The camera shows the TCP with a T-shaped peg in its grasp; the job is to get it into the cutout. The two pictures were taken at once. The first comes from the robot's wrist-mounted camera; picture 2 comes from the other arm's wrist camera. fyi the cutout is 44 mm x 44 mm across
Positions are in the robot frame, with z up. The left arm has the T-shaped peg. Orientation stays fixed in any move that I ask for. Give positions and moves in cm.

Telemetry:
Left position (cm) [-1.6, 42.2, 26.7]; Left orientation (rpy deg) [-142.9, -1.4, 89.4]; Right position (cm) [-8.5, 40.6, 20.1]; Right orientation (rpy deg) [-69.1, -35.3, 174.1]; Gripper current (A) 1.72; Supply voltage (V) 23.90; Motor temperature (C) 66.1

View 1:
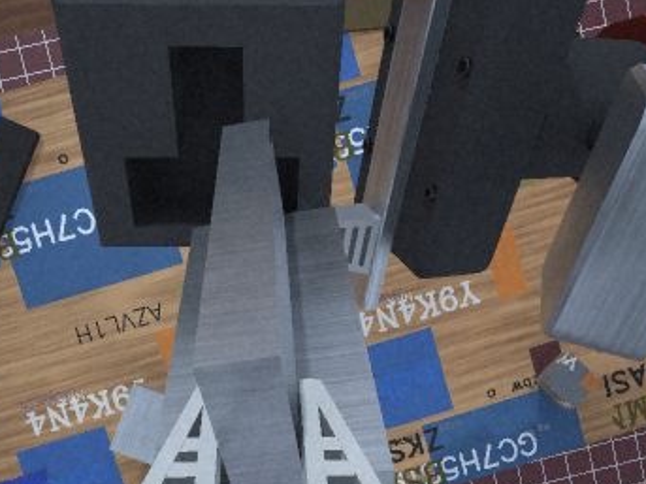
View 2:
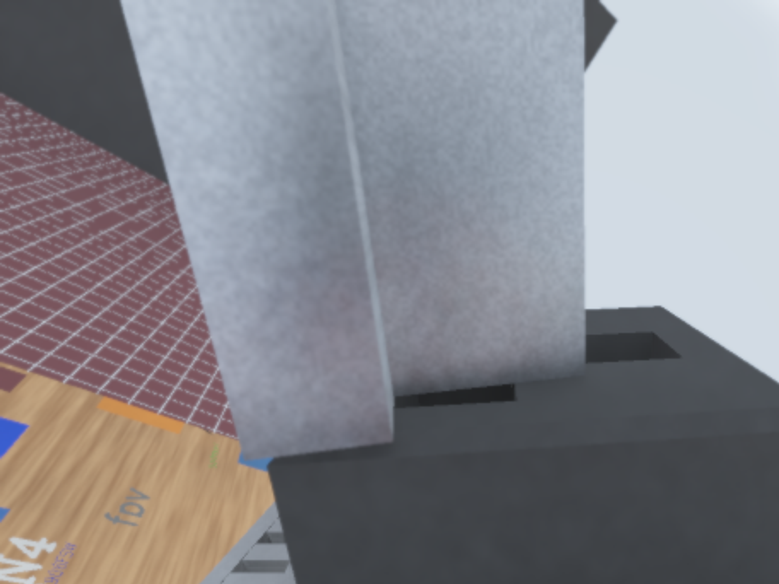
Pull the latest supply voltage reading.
23.90 V
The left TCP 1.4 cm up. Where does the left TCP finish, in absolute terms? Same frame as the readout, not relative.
[-1.6, 42.2, 28.1]
